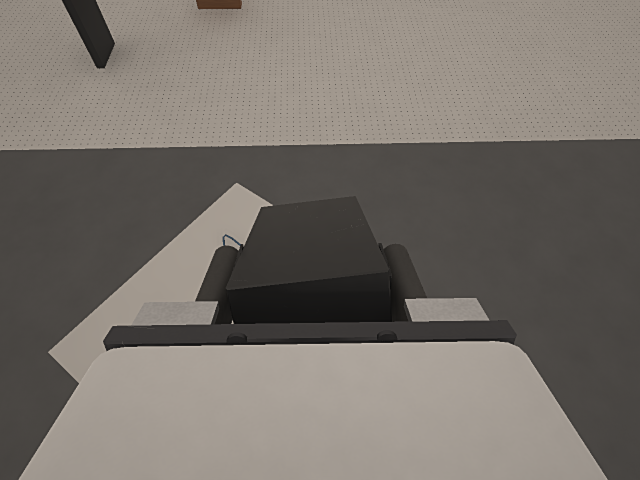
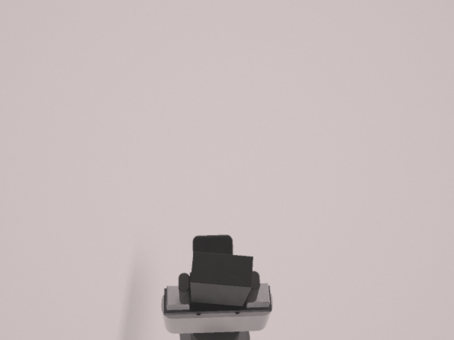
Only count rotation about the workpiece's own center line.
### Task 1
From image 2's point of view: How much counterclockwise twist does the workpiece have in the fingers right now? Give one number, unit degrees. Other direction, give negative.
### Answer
-6.4
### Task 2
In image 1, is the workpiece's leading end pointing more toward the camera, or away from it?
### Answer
Away
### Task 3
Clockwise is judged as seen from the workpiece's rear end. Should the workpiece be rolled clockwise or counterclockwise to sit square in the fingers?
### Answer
Clockwise
